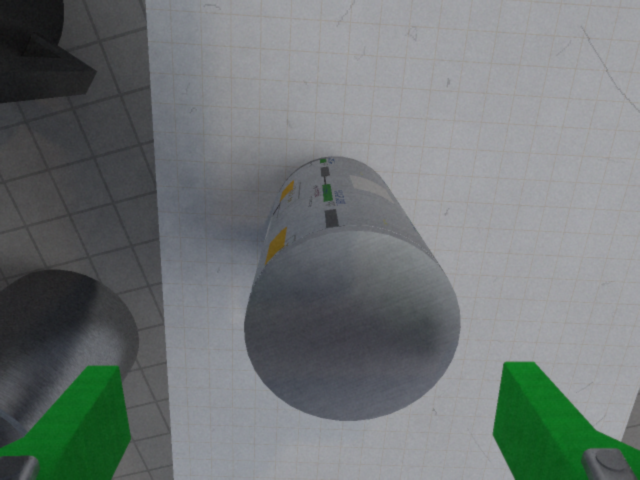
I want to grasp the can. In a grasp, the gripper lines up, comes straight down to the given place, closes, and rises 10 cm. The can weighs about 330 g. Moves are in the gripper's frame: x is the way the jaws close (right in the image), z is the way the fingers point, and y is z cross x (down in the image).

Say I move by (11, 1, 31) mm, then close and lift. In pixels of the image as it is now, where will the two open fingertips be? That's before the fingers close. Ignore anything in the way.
(198, 338) and (495, 336)

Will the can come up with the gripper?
Yes.
